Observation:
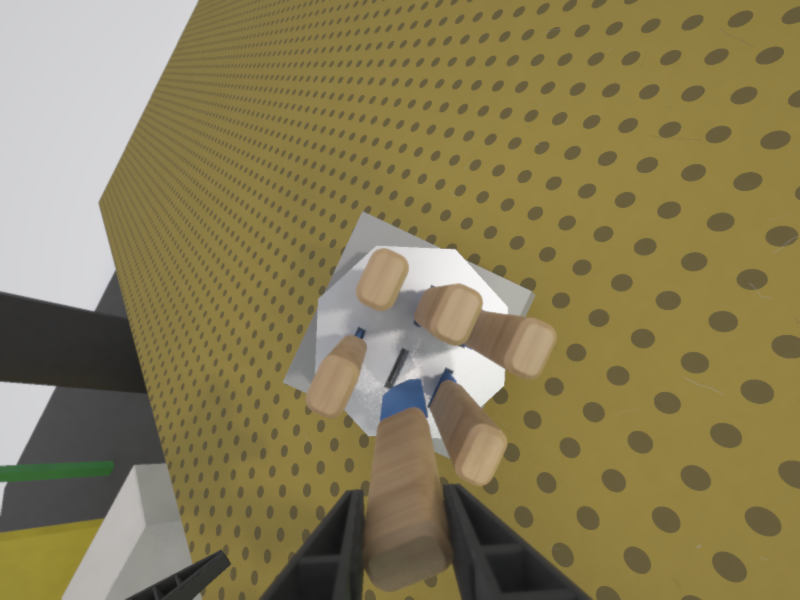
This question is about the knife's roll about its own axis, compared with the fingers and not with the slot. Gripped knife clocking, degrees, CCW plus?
+23°

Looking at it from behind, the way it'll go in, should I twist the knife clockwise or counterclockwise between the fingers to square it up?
clockwise

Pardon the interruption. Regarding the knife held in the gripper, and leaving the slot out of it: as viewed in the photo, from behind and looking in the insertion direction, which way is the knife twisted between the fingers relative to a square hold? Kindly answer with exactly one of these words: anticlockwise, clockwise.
anticlockwise

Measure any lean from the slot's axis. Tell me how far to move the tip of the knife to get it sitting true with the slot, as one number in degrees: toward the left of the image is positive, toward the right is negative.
3°

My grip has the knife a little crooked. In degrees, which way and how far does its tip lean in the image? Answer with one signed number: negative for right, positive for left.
-3°

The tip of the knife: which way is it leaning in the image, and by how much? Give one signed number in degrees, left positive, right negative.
-3°

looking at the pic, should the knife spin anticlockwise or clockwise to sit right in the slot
anticlockwise

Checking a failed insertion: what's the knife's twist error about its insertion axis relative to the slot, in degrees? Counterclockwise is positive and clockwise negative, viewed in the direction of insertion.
-40°

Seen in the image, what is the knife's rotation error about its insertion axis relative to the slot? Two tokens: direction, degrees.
clockwise 40

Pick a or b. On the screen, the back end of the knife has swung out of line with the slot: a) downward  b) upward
a

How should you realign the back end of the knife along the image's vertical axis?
Tilt it up

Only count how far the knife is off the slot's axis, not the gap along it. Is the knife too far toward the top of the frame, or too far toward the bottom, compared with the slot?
Too far toward the bottom

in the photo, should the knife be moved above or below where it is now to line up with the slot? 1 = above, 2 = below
1

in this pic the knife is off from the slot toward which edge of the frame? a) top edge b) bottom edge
b

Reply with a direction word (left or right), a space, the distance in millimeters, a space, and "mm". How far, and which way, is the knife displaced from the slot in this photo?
right 2.4 mm

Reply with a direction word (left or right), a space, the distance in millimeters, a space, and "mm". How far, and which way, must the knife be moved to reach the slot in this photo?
left 2.4 mm

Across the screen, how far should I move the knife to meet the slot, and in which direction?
2.4 mm to the left
